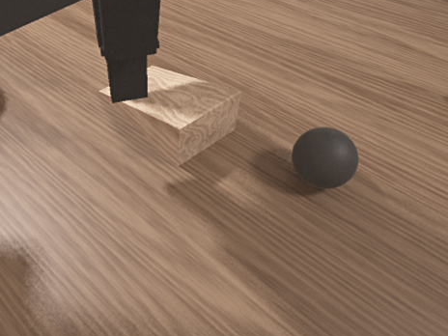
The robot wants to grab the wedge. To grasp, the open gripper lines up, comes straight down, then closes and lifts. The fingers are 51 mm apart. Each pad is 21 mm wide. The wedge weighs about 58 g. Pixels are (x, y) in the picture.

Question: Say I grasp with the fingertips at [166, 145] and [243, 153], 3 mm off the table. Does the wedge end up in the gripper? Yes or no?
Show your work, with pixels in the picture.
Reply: Way in: a finger hits the wedge at [165, 122].
Answer: No
